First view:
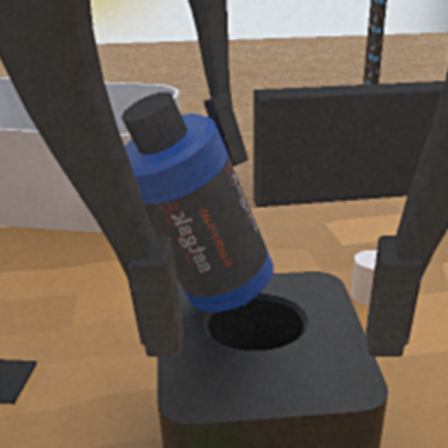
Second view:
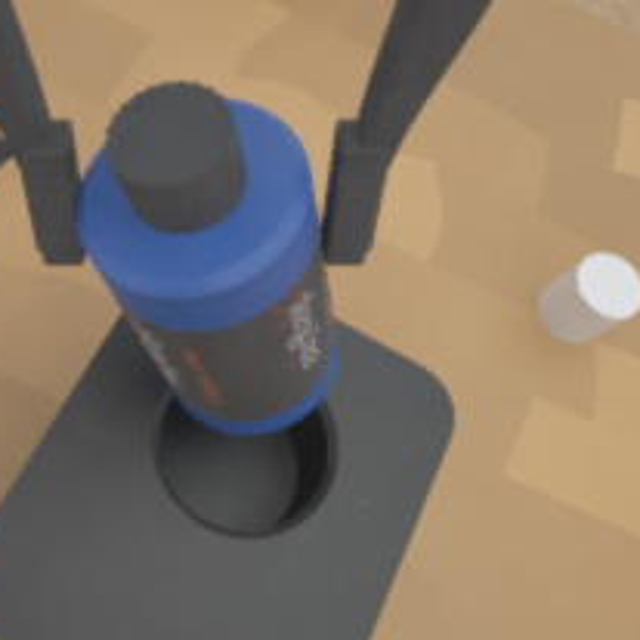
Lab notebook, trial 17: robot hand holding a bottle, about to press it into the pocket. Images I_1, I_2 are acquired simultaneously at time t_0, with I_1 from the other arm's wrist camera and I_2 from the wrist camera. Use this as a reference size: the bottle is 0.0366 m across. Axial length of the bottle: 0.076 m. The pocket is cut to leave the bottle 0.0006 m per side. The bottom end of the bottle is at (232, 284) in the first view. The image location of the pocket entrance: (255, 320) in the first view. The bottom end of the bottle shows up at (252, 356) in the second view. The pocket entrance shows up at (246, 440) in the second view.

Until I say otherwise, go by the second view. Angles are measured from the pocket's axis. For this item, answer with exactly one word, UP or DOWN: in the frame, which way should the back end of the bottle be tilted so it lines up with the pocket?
DOWN
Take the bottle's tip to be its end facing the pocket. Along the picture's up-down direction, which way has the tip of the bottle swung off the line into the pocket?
Downward
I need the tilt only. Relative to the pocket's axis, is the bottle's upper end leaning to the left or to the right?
left
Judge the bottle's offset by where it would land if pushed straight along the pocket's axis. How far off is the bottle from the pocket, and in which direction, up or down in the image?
16.5 mm up
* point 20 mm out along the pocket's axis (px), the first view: (255, 275)
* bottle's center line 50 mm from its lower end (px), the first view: (180, 175)
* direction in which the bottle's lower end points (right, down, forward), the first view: [0.33, 0.66, 0.67]
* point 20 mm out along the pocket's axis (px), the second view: (266, 418)
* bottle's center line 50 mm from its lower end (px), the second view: (206, 233)
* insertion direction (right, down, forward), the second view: [-0.15, 0.38, 0.91]
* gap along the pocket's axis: 8.4 mm
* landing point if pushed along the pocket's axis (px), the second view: (245, 367)
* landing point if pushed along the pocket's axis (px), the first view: (232, 302)
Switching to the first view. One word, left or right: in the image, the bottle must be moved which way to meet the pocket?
right
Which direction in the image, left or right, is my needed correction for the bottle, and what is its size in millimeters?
Right, 9.0 mm
